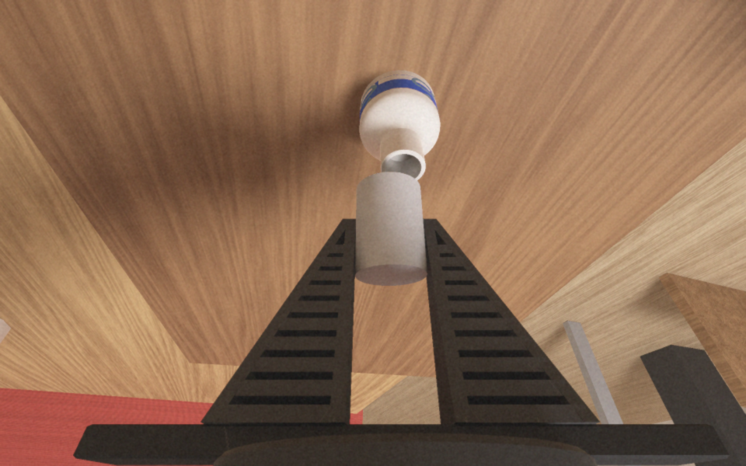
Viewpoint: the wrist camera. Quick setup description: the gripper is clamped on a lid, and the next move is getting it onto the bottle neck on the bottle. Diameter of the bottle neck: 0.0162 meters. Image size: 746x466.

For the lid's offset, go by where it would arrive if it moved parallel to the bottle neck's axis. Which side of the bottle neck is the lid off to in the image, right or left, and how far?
Left, 5.7 mm

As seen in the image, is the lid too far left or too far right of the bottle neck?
Too far left

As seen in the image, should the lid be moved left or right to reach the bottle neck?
Right

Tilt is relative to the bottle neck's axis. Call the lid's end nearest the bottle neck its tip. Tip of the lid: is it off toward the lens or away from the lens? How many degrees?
Toward the lens, 15°

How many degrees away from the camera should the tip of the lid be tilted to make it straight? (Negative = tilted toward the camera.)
15°

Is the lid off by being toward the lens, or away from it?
Away from the lens, 3.4 mm.

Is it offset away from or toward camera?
Away

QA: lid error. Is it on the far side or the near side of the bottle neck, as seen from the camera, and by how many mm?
Far side, 3.4 mm
